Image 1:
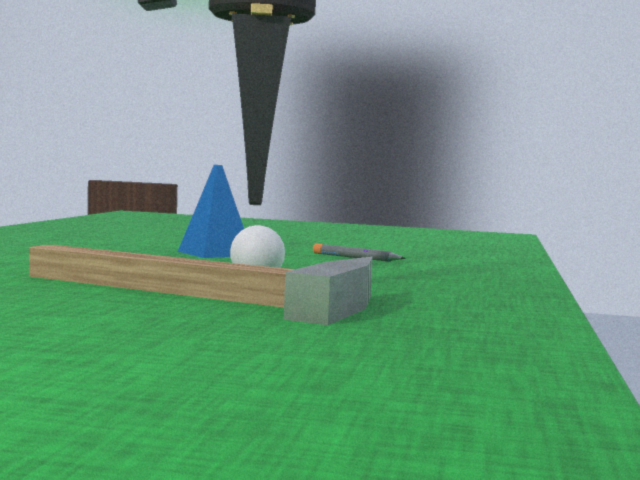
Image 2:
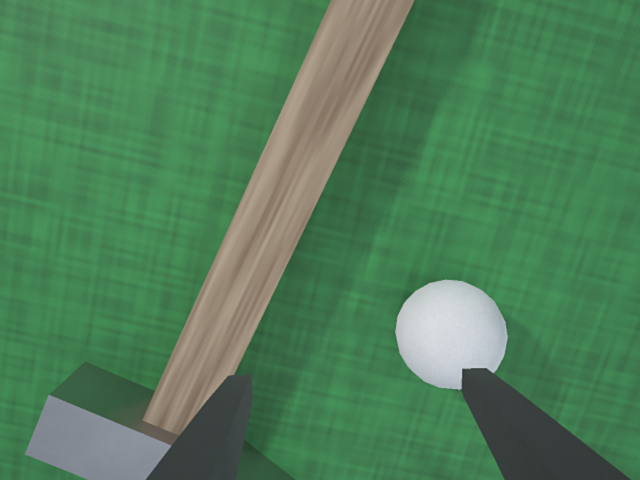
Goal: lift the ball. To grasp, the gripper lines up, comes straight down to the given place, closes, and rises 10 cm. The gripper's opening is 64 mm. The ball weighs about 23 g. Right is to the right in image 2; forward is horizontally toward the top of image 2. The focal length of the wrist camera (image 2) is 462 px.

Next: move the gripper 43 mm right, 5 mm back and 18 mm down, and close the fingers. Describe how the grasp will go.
The fingers miss it, and close on air.
